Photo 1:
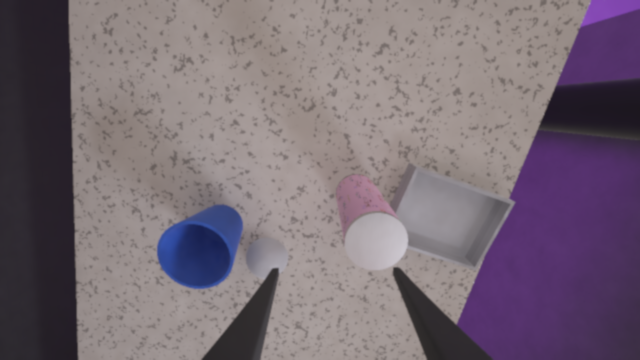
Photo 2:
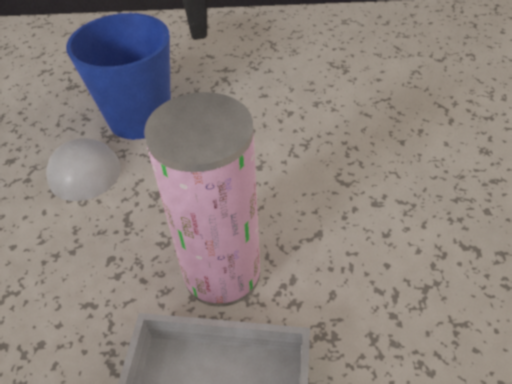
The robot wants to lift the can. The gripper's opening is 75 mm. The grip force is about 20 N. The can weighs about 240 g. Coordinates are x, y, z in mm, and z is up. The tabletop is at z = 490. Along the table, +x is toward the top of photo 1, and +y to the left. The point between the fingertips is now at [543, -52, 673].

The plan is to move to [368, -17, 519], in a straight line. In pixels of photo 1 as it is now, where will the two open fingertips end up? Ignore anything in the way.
[275, 317] and [329, 317]

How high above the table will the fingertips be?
29 mm

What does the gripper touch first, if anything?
Nothing

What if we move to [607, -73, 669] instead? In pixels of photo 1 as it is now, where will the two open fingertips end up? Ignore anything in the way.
[310, 176] and [433, 175]

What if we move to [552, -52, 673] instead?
[278, 259] and [393, 259]

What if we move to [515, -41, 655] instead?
[270, 290] and [370, 289]
